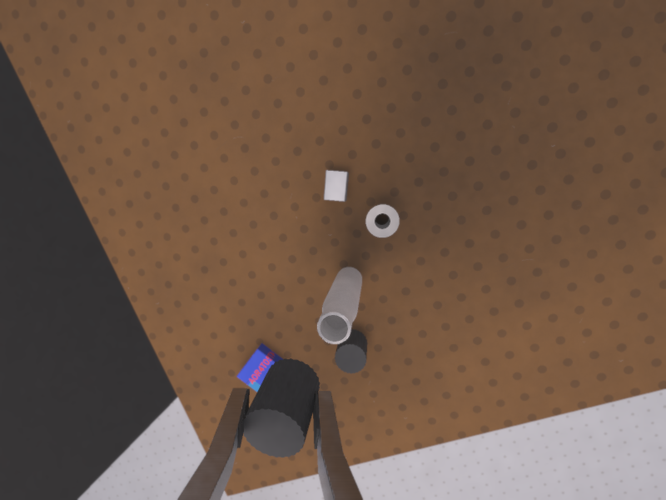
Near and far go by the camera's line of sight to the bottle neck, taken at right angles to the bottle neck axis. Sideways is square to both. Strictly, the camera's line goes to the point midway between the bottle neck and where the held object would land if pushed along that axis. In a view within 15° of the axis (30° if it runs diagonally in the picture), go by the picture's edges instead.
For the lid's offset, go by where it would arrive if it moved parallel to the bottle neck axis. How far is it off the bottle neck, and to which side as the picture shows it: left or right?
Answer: 10 mm to the left
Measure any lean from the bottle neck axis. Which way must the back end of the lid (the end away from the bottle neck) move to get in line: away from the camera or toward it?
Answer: Toward it
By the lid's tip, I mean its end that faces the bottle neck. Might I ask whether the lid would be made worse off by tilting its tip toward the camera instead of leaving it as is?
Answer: Yes
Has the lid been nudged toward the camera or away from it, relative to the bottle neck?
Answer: Away from it
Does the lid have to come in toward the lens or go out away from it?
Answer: in
